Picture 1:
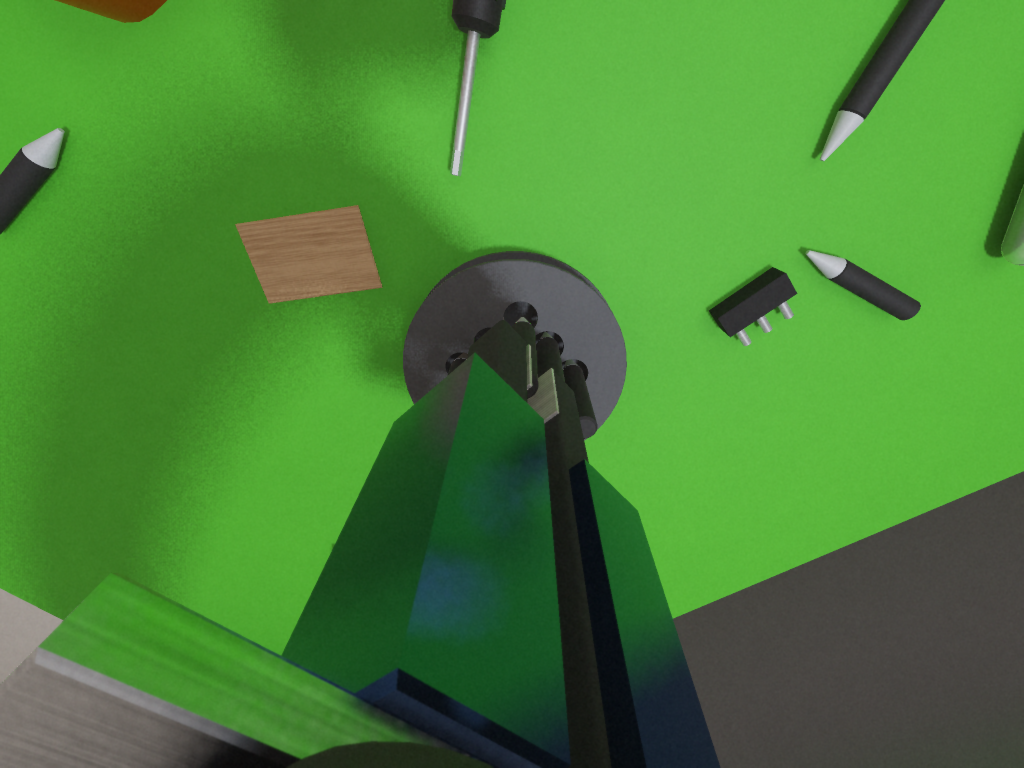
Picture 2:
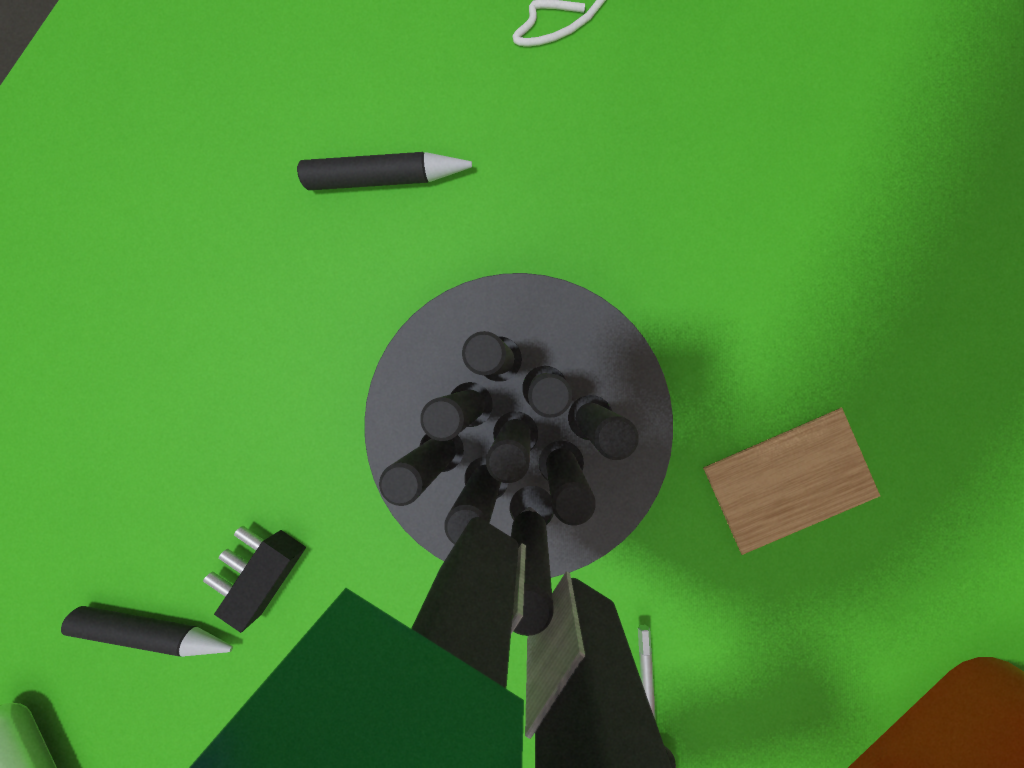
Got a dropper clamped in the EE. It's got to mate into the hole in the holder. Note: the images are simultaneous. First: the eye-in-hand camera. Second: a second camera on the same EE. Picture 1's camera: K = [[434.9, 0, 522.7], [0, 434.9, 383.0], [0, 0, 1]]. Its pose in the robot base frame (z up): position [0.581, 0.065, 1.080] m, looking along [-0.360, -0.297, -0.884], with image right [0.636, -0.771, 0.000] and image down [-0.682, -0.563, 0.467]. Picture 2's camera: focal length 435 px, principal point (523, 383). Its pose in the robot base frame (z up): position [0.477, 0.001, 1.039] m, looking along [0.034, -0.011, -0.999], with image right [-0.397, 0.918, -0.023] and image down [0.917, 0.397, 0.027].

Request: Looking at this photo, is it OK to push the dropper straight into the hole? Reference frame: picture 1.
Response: Yes. It's lined up and straight, so guide it straight in.
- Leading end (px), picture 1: (522, 318)
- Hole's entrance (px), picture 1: (520, 318)
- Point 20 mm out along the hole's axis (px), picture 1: (520, 332)
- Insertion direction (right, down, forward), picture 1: [0.00, -0.47, 0.88]
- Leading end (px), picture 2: (529, 509)
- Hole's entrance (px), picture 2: (532, 508)
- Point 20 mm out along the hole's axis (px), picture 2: (531, 526)
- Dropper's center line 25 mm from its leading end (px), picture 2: (529, 534)
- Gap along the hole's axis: 1.3 mm
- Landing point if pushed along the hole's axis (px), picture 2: (529, 508)
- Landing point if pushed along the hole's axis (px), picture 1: (522, 318)
